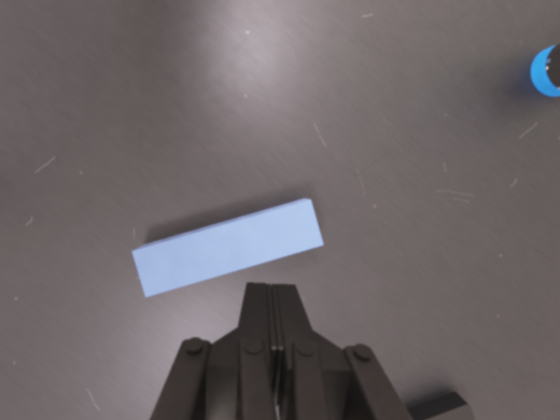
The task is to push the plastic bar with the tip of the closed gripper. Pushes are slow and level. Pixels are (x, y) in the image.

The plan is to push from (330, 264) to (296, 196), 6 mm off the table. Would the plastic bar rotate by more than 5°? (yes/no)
yes
